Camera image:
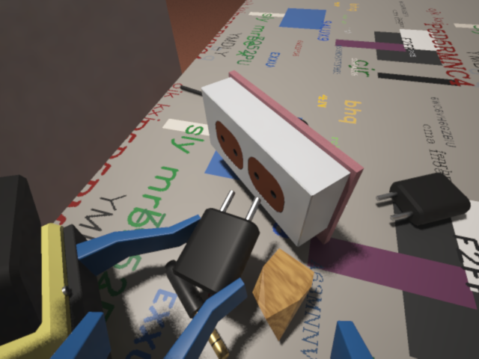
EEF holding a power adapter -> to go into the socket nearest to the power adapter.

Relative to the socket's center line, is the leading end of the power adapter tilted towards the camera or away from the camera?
Away
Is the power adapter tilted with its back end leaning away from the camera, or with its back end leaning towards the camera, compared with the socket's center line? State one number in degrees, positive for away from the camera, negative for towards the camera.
-7.1
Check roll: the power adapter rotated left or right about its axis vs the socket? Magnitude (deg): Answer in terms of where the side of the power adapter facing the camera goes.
Left, 8.5°
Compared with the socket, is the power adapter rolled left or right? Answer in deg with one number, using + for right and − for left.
-8.5
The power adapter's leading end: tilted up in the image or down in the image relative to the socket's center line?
Up
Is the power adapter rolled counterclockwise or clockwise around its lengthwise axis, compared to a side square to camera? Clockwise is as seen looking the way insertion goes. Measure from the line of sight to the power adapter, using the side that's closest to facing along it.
Counterclockwise
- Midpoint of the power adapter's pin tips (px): (245, 195)
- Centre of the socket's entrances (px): (264, 184)
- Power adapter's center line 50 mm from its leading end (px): (207, 269)
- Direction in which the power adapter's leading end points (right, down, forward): [0.43, -0.81, 0.41]
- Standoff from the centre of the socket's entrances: 15.3 mm
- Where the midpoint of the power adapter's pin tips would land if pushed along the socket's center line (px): (264, 184)
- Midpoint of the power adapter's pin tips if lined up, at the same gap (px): (245, 195)
